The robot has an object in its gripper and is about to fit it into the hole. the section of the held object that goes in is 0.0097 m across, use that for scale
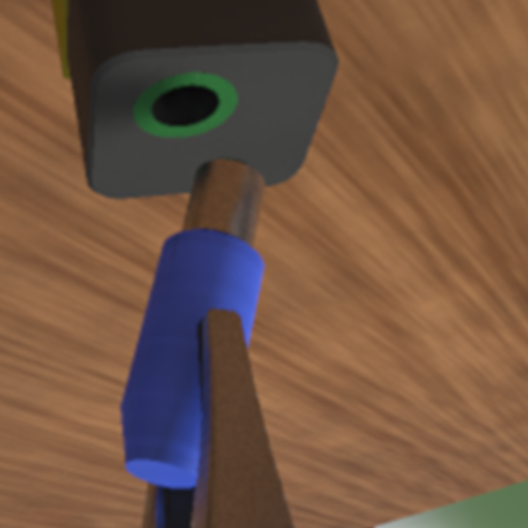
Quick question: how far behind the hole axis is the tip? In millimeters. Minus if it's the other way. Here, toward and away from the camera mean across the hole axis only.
-0.4
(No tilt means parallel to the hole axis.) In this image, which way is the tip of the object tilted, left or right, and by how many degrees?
Right, 21 degrees
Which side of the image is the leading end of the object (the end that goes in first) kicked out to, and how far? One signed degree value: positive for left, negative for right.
-21°
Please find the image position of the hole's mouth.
[185, 106]
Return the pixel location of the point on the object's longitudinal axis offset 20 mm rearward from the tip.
[203, 298]
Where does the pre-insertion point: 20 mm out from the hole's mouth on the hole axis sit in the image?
[212, 224]
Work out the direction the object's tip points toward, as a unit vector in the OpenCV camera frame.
[0.26, -0.90, 0.36]
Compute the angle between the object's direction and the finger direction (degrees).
15
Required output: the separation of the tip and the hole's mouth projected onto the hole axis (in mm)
13.0
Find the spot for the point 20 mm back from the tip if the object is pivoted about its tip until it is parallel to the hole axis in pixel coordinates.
[262, 303]
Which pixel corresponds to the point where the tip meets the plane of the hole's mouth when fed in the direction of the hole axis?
[213, 98]
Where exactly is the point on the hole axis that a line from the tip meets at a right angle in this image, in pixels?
[202, 180]
